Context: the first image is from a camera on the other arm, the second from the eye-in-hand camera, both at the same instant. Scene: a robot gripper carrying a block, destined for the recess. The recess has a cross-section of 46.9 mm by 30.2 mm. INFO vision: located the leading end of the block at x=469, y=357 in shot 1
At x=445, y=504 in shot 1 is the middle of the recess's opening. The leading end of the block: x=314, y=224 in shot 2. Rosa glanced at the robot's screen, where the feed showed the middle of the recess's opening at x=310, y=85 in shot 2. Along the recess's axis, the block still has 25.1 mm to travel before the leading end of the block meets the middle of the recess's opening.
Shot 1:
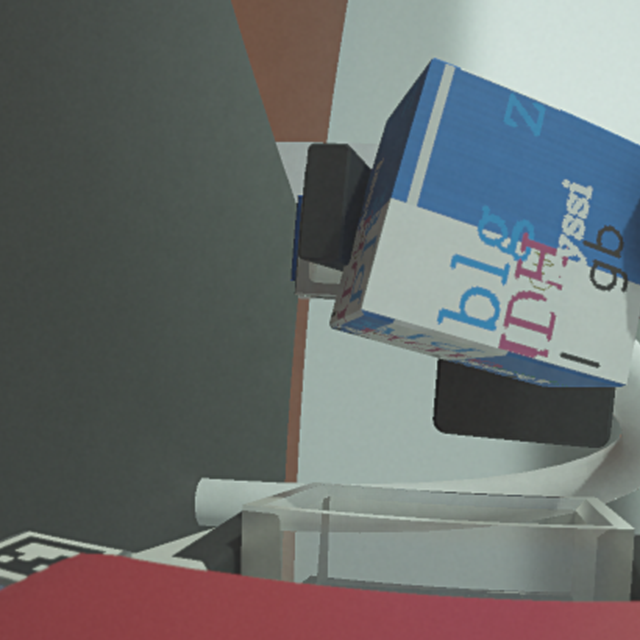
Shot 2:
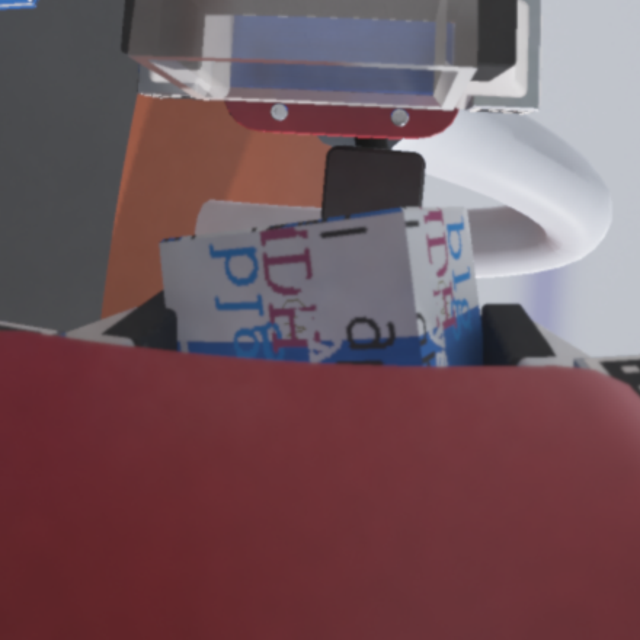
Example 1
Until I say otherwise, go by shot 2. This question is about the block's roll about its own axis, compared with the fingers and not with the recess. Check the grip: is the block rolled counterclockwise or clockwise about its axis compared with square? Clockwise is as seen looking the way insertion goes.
Counterclockwise

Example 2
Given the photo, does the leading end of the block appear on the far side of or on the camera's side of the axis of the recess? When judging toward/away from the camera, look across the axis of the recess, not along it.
Camera's side

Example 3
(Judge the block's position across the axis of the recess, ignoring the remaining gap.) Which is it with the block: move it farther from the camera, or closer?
Move it farther from the camera, 4.5 mm.

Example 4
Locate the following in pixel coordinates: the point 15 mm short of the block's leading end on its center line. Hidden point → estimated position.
x=324, y=310

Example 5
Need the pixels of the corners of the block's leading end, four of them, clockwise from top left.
x=164, y=238, x=400, y=207, x=462, y=206, x=257, y=234

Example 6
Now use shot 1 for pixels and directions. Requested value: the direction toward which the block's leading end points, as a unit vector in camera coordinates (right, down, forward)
[-0.22, 0.96, -0.15]

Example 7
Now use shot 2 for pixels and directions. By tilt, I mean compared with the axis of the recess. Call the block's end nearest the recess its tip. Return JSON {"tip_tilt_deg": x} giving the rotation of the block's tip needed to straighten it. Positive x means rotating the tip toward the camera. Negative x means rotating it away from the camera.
{"tip_tilt_deg": 4}

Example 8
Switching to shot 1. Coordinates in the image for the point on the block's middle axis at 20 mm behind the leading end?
x=494, y=248

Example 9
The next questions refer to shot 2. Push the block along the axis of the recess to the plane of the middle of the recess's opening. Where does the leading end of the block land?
x=322, y=81

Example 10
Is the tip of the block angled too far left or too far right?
Too far left

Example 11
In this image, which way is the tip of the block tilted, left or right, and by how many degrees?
Left, 10 degrees

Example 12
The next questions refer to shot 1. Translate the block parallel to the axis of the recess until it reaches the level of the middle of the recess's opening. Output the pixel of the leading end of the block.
x=462, y=502

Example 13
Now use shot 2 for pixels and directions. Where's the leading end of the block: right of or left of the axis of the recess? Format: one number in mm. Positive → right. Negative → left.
2.1

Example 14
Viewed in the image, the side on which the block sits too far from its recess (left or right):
Right

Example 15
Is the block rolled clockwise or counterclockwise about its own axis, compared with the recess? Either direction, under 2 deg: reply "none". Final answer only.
Counterclockwise

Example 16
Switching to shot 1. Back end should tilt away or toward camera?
toward

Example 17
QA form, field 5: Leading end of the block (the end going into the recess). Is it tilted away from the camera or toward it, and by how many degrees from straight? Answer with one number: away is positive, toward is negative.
-2°

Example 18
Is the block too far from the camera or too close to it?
Too far from the camera, by 4.0 mm.
